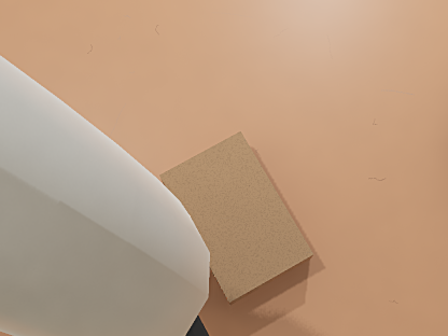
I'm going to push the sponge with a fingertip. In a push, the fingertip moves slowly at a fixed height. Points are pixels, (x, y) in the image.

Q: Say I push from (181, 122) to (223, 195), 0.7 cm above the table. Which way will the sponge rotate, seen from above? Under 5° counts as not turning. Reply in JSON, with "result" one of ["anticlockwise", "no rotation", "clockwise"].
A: {"result": "no rotation"}
